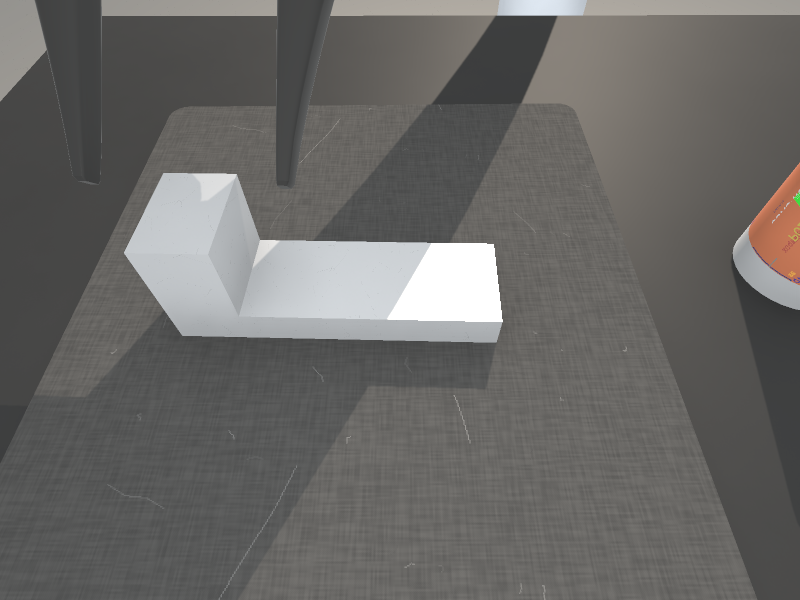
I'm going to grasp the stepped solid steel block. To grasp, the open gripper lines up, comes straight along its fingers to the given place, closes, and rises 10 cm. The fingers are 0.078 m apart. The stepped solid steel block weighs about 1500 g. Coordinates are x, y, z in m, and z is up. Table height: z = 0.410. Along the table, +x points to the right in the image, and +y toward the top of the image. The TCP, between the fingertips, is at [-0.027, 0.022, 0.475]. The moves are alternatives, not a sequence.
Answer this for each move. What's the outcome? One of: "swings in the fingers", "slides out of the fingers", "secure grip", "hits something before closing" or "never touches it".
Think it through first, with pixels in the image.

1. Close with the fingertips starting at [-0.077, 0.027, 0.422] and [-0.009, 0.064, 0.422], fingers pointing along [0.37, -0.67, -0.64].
Open fingertips: [128, 261] and [274, 208]
Their height above the table: 0.012 m
Way in: clear.
Between the pads: nothing. They close 0.008 m short of it.
Answer: never touches it

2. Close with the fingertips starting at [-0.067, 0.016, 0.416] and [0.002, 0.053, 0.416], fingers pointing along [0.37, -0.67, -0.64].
Open fingertips: [147, 285] and [292, 230]
Their height above the table: 0.006 m
Way in: clear.
The fingers overlap it by 0.012 m from their tips.
They meet a corner or a slope.
That's too steep for friction to hold.
Answer: slides out of the fingers
